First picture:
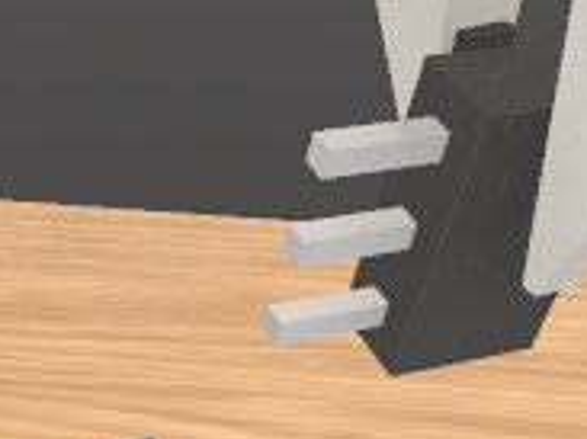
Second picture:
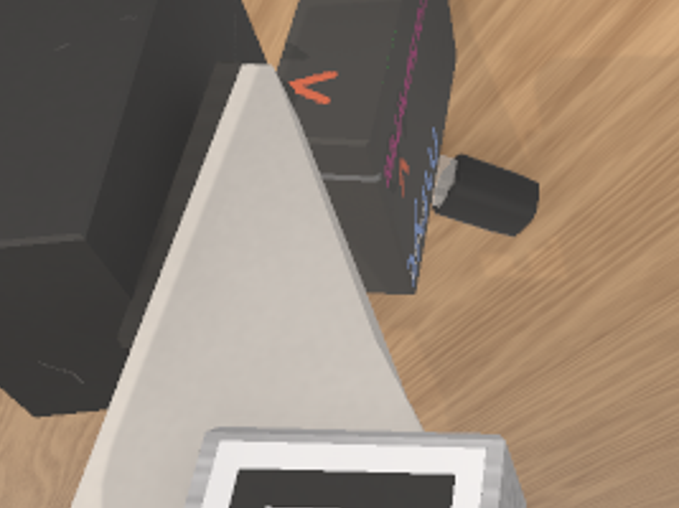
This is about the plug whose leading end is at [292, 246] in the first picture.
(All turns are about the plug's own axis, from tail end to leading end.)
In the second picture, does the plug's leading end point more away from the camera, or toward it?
Away
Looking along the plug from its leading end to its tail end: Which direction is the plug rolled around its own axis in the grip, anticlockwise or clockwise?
Clockwise
